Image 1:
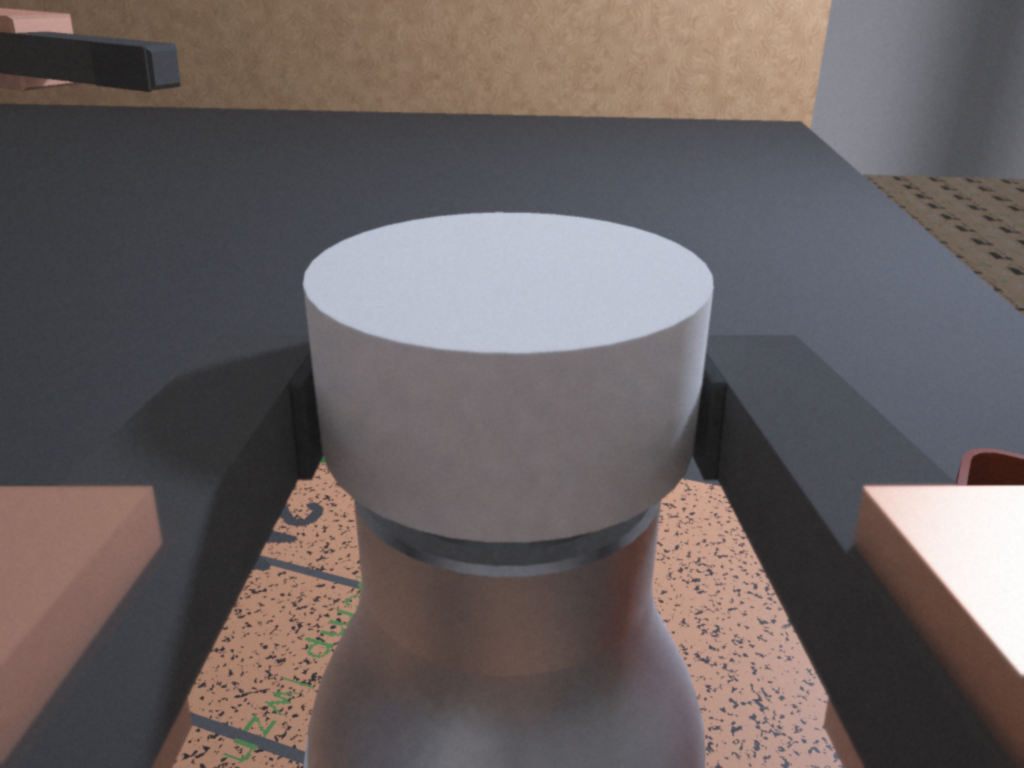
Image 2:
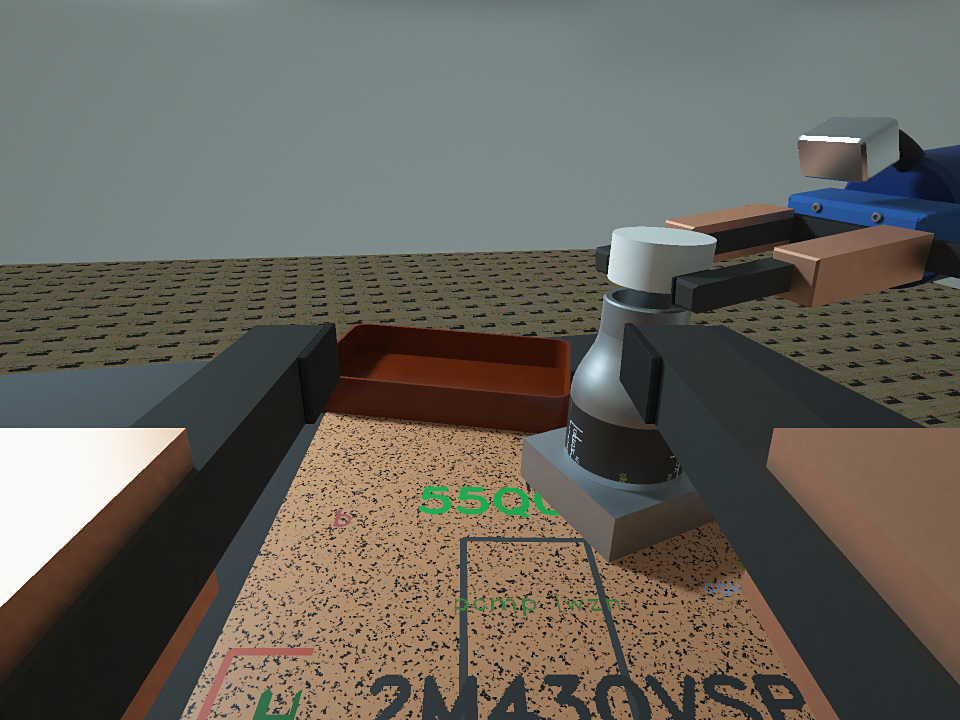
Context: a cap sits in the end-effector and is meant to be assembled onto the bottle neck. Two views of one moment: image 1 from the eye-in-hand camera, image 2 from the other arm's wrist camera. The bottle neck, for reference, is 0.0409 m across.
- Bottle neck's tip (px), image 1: [507, 470]
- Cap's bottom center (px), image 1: [507, 430]
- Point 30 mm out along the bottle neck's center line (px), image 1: [508, 254]
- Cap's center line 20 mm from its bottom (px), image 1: [508, 278]
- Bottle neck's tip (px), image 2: [647, 298]
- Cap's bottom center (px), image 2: [656, 280]
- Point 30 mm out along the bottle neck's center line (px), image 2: [657, 234]
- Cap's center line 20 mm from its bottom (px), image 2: [663, 238]
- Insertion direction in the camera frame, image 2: [-0.03, 0.92, 0.39]
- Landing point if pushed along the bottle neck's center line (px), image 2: [653, 298]
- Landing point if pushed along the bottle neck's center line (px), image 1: [507, 485]

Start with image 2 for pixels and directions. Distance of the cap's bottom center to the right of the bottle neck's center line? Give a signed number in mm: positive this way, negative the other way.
2.7

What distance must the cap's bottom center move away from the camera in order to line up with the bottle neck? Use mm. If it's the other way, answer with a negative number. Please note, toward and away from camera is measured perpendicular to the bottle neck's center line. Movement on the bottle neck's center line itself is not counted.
-2.3
